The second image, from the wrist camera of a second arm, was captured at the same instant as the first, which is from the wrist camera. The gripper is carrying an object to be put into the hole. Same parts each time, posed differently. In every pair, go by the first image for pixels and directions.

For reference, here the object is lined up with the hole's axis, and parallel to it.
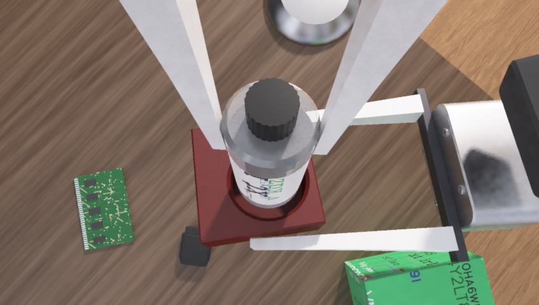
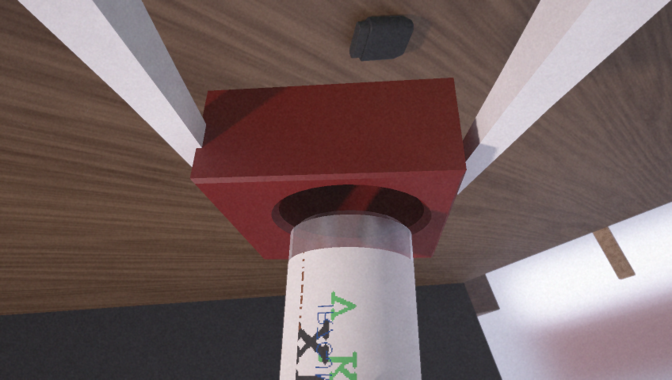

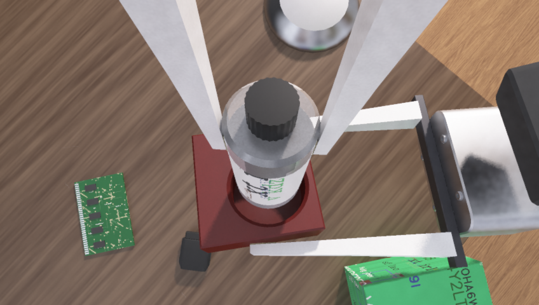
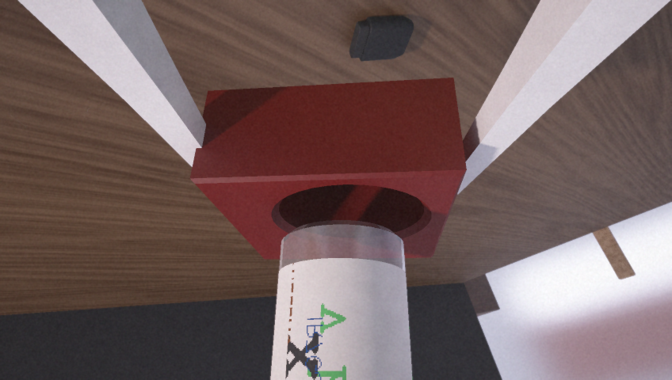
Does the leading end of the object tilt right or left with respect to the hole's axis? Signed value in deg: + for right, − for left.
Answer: 0

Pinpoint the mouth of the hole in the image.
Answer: (268, 185)

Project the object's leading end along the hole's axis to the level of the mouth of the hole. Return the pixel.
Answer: (268, 181)

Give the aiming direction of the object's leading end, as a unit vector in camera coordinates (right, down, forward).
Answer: [-0.02, 0.37, 0.93]

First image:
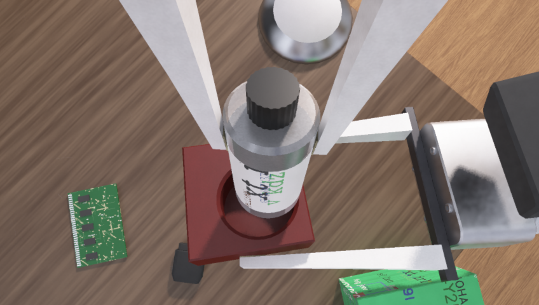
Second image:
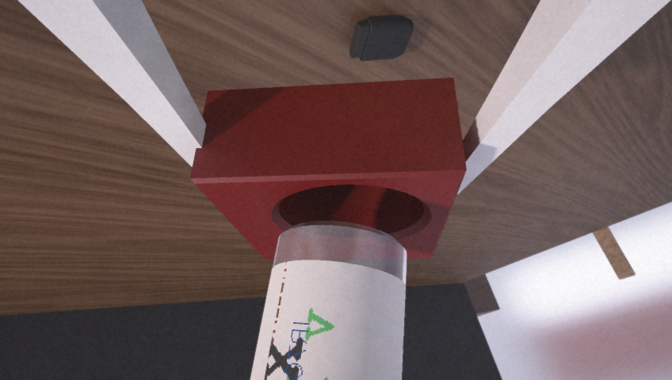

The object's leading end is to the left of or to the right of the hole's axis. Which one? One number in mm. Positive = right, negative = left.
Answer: +5.6

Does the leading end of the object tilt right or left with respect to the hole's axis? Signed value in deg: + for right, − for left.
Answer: 0

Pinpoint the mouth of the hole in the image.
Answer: (257, 197)

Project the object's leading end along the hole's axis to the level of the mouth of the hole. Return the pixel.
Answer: (267, 192)

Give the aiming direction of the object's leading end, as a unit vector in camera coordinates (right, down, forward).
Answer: [-0.02, 0.49, 0.87]

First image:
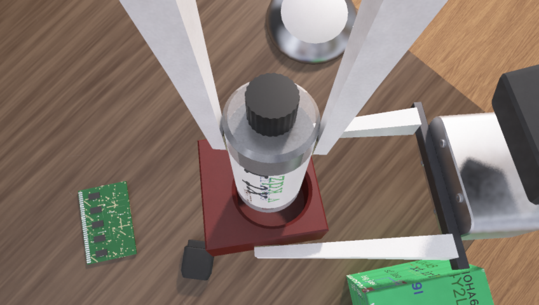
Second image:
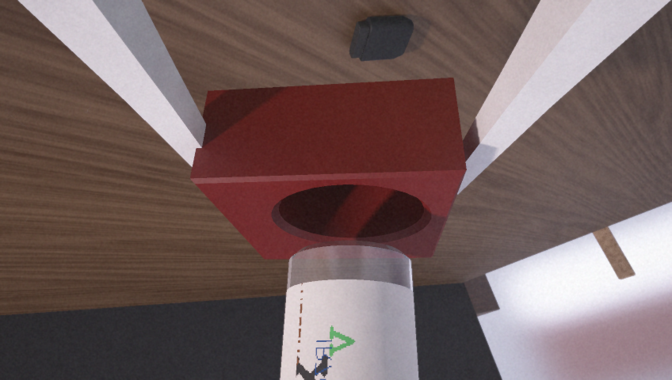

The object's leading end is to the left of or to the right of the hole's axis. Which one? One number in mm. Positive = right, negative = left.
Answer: -2.5

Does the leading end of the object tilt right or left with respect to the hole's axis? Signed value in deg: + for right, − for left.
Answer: 0

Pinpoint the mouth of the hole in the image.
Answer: (272, 188)

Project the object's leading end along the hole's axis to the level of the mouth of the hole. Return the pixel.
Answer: (267, 188)

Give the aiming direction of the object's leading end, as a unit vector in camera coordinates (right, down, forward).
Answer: [-0.02, 0.42, 0.91]

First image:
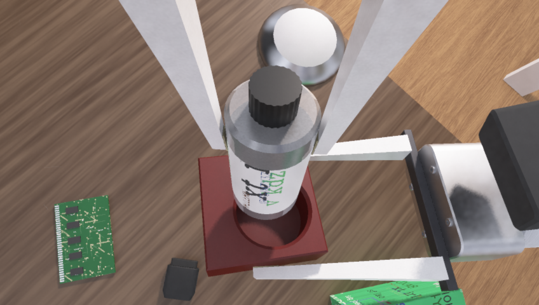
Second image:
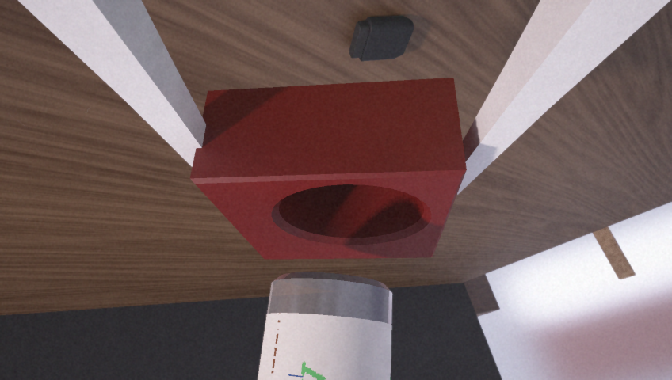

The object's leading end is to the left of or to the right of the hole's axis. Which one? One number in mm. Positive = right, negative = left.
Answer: -7.7

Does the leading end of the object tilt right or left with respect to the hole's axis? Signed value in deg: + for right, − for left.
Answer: +5

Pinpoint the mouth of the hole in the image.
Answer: (273, 208)

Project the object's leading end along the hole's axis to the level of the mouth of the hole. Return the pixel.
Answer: (262, 200)

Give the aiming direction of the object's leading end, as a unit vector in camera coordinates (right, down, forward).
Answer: [-0.05, 0.51, 0.86]
